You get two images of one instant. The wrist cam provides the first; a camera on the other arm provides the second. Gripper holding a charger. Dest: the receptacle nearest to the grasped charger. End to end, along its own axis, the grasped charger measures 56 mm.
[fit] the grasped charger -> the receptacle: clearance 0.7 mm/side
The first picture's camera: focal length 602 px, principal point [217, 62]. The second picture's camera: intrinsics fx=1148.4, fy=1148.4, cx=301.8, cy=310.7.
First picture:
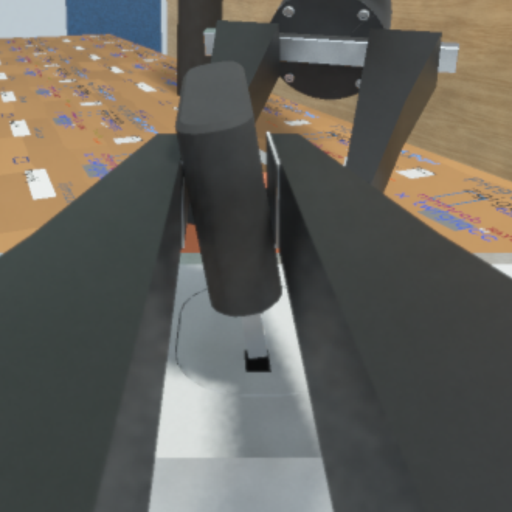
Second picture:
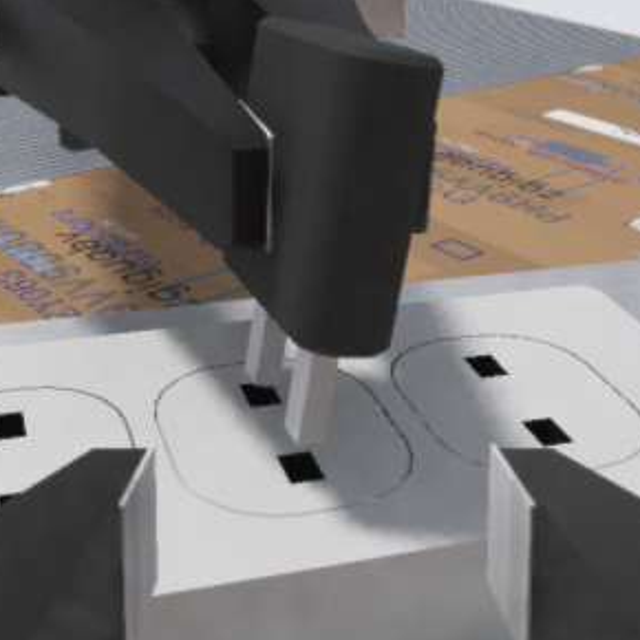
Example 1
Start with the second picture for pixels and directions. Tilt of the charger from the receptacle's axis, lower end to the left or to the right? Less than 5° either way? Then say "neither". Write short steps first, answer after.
Lower end at [280, 407]
50 mm back along its center line: [337, 78]
If it were straight, that would be at [290, 83]
The difference has a component of 48.0 px to the right
At about 7.32 px/mm, that's 48.0 / 7.32 = 6.6 mm
Its tail end leans asin(6.6 / 50) = 8° that way, so its lower end points to the left
=> Left

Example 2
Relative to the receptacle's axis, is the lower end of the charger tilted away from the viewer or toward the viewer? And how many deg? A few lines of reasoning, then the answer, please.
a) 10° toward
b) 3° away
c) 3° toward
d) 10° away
If it were straight, the charger would be seen about 59° from end-on
It's seen about 69° from end-on
Its tail end leans 69 - 59 = 10° away from the viewer, so its lower end points toward the viewer
=> a
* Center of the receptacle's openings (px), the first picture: [254, 331]
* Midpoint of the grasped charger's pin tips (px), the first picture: [254, 315]
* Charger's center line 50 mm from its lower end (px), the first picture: [217, 114]
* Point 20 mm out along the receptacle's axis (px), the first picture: [254, 249]
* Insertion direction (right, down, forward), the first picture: [0.00, 0.99, 0.13]
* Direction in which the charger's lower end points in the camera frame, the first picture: [0.17, 0.96, 0.24]
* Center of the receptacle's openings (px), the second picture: [279, 428]
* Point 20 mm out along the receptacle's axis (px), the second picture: [282, 311]
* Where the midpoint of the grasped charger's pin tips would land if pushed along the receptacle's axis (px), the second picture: [280, 429]
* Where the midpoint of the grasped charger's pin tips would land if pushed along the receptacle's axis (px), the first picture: [253, 330]

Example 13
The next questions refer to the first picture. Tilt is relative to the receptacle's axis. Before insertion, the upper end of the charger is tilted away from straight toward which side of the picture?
Left

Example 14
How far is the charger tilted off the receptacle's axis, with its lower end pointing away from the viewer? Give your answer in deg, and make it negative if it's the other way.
+7

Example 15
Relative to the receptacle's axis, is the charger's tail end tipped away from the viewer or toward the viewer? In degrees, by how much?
Toward, 7°
